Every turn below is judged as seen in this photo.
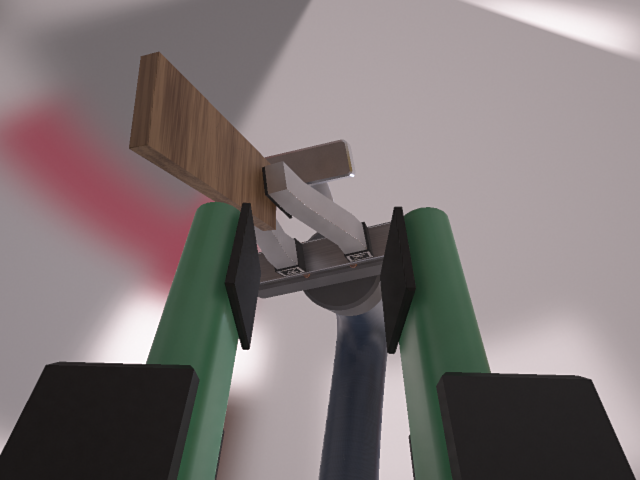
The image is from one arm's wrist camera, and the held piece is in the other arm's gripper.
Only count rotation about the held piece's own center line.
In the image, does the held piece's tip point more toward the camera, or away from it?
toward
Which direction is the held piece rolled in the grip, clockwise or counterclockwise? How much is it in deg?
9.2 degrees clockwise
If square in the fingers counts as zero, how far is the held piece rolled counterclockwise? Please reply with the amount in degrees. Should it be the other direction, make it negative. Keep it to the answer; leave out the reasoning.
-9.2
